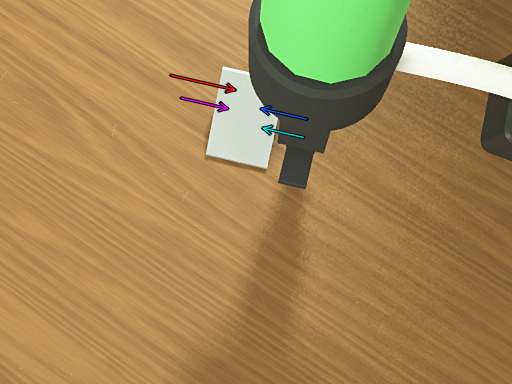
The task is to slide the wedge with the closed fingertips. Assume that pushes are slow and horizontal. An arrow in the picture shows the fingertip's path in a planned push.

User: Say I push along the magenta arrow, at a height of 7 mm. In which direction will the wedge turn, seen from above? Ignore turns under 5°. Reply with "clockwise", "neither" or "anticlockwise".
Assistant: neither
